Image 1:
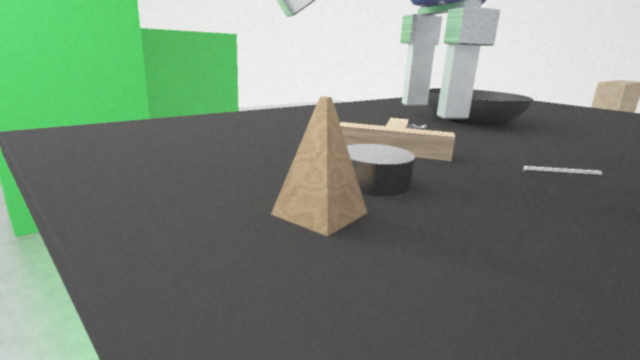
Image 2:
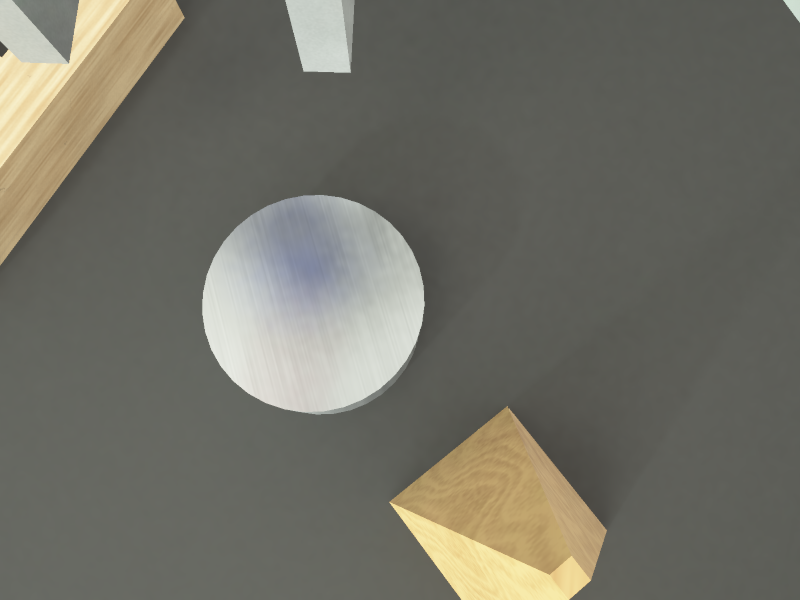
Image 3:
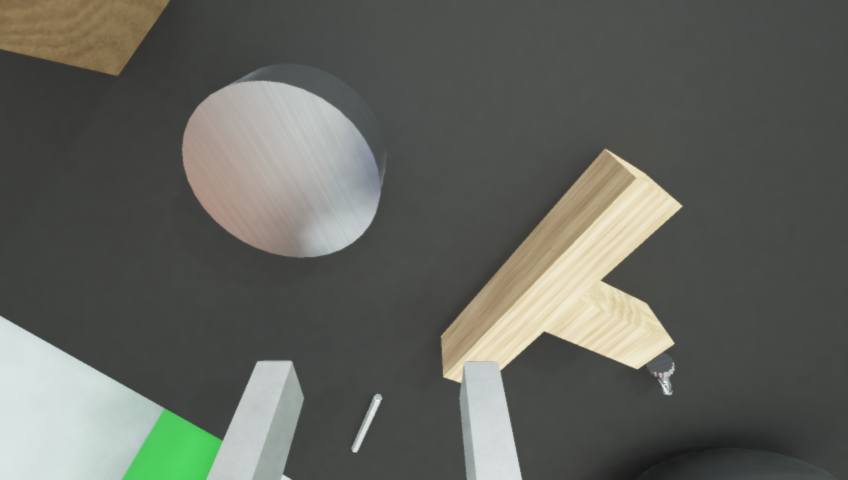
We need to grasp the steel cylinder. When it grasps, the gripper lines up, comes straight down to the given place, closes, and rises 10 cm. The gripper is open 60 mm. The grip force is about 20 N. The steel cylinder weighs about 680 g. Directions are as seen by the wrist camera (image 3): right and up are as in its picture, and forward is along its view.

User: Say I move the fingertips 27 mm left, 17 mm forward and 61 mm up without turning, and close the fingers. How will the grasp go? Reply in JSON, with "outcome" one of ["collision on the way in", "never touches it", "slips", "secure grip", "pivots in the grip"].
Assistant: {"outcome": "collision on the way in"}
